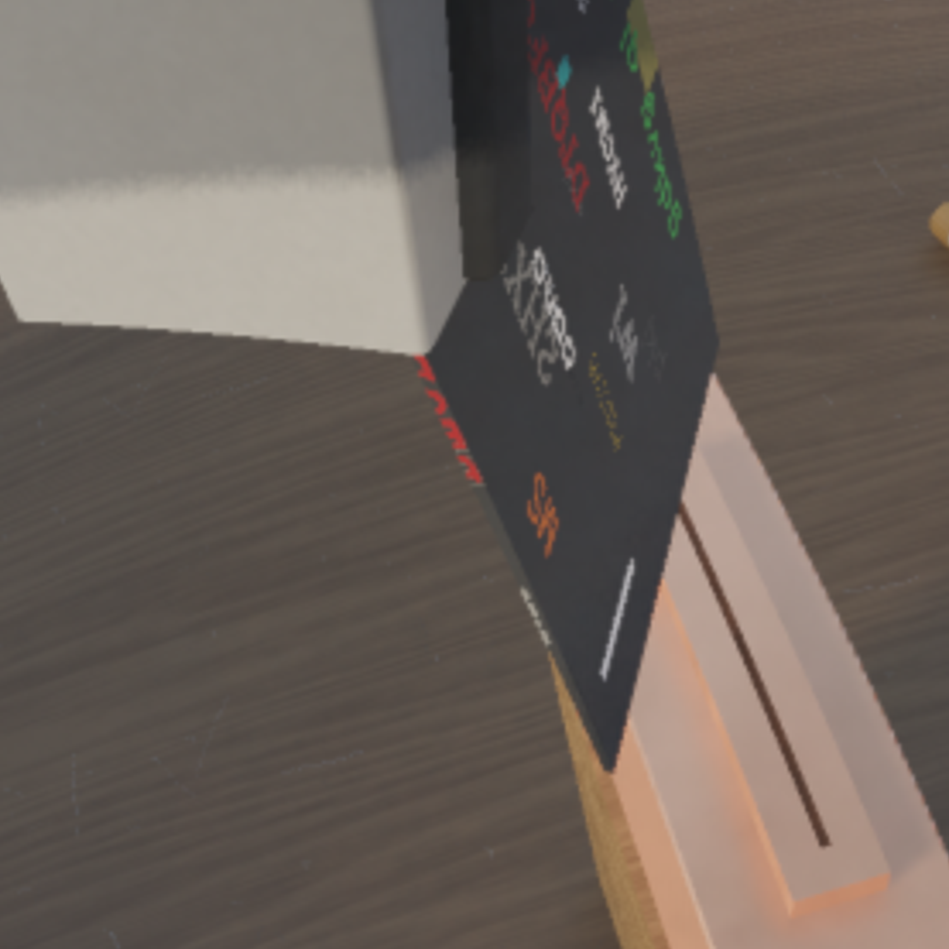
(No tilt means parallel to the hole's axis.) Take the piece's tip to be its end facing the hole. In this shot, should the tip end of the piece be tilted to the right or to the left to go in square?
It should be tilted to the left.
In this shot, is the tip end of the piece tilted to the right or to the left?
It's tilted to the right.
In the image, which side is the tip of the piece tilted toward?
Right
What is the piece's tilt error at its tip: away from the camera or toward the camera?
The tip is off by 2° away from the camera.
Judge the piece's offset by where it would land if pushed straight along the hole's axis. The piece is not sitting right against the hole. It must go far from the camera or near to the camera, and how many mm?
Far from the camera, by 1 mm.
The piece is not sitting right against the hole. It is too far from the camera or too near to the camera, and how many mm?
Too near to the camera, by 1 mm.
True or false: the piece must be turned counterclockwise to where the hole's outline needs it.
True
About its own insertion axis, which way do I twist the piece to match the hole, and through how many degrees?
Counterclockwise, through 30 degrees.
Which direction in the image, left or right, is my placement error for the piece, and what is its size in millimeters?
Left, 7 mm
